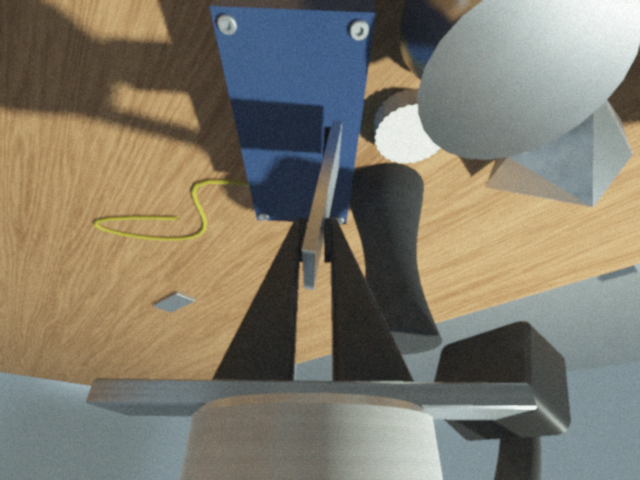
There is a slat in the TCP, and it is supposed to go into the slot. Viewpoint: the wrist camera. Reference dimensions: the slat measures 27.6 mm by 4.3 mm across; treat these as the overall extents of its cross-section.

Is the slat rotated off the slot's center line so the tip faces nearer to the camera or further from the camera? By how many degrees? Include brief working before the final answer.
If it were straight, the slat would be seen about 40° from end-on
It's seen about 40° from end-on
Its tail end leans 40 - 40 = 0°
Final answer: 0°
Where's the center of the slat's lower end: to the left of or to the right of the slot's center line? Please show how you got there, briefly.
Tip at [335, 145], slot at [328, 150]
Gap along the axis ≈ 9.8 mm
Pushed straight in, it lands at [336, 132]
Its miss has a component of 7.2 px to the right
Scale that way ≈ 2.0 px/mm
Offset = 7.2 / 2.0 = 3.6 mm
Final answer: Right
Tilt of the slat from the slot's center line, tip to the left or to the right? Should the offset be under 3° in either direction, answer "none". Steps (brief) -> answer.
Tip at [335, 145]
50 mm back along its center line: [317, 230]
If it were straight, that would be at [332, 232]
The difference has a component of 15.4 px to the left
At about 2.62 px/mm, that's 15.4 / 2.62 = 5.9 mm
Its tail end leans asin(5.9 / 50) = 7° that way, so its tip points to the right
Final answer: Right
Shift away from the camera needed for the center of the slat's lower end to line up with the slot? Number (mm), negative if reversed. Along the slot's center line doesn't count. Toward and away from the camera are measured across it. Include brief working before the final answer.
Tip at [335, 145], slot at [328, 150]
Gap along the axis ≈ 9.8 mm
Pushed straight in, it lands at [336, 132]
Its miss has a component of 17.9 px nearer to the camera
Scale that way ≈ 1.61 px/mm
Offset = 17.9 / 1.61 = 11.1 mm
Final answer: 11.1
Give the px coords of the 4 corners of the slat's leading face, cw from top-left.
[332, 119], [342, 121], [338, 168], [329, 167]
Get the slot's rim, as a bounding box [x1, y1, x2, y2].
[322, 126, 335, 170]
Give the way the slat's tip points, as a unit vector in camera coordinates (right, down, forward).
[0.17, -0.80, 0.57]
